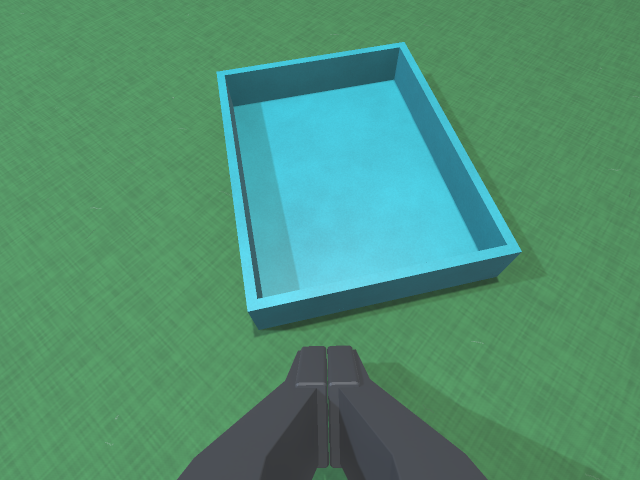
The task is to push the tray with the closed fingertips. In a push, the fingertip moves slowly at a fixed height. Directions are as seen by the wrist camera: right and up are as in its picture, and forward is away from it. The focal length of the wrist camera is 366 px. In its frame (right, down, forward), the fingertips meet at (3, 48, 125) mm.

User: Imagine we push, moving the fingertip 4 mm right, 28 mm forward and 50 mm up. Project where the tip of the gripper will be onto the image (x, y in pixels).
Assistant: (336, 233)

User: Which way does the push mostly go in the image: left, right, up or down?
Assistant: up

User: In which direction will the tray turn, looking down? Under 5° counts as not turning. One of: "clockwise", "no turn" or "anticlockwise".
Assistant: no turn
